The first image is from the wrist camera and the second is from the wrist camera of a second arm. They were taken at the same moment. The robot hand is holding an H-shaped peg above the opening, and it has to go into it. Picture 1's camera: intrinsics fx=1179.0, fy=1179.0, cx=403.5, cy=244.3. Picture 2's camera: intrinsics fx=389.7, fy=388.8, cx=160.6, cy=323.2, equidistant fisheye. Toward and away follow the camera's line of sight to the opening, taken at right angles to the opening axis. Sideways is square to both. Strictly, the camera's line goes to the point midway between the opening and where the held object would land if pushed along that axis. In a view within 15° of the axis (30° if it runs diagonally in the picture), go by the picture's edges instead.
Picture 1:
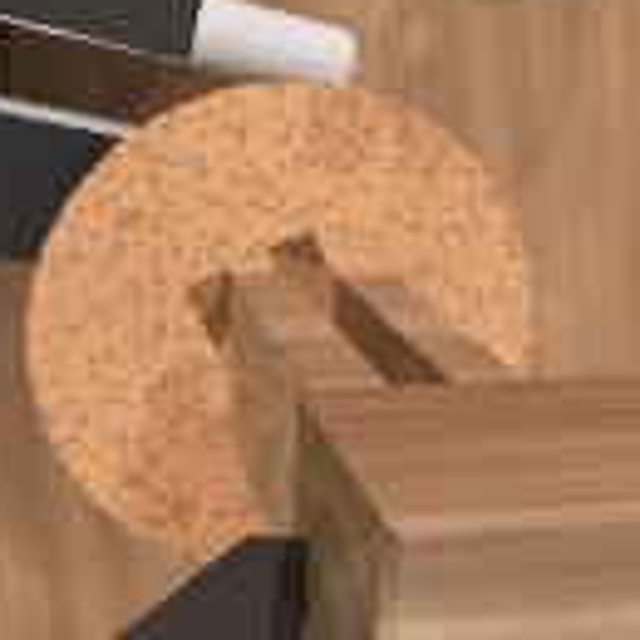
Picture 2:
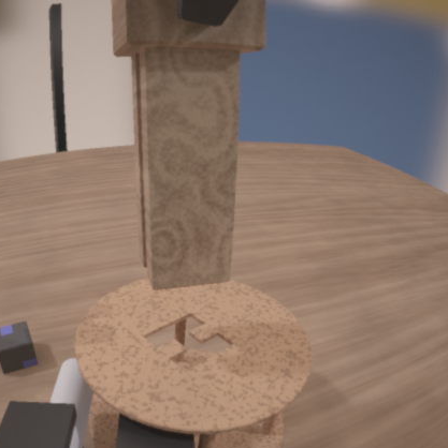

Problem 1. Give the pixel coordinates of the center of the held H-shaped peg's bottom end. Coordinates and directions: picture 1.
(307,349)

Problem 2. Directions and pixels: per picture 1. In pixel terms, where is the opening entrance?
(277,317)

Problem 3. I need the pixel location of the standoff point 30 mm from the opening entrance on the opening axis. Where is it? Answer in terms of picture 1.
(305,376)

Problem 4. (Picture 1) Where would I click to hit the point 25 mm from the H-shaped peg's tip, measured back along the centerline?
(350,405)

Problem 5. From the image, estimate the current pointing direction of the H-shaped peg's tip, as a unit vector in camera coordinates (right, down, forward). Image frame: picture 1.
[-0.29, -0.20, 0.94]

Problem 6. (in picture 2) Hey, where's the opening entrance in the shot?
(188,339)

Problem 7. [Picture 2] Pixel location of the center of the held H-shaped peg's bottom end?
(182,270)

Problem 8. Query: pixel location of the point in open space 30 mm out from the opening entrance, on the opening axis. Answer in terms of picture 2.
(193,265)

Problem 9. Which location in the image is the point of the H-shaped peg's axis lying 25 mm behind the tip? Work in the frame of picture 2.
(182,192)

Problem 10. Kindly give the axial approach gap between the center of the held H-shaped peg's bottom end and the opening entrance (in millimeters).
28.2

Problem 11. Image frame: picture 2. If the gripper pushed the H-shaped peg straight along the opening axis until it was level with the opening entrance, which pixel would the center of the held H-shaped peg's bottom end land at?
(178,340)

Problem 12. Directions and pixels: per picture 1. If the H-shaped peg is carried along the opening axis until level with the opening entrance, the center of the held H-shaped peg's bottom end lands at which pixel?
(280,297)

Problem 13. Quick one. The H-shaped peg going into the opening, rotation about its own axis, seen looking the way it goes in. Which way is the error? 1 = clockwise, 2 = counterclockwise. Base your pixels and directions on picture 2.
1

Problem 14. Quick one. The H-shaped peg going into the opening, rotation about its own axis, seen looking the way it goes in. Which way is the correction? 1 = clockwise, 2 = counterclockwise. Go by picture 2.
2

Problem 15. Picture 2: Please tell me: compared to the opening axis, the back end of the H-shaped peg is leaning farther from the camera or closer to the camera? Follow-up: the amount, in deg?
2.7 degrees farther

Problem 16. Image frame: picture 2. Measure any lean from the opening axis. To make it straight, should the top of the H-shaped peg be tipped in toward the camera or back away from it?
It should be tipped 2.7 degrees in toward the camera.

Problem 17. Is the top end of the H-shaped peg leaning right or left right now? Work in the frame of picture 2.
Left

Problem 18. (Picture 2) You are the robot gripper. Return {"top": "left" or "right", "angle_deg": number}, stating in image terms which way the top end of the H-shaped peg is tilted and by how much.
{"top": "left", "angle_deg": 2.3}
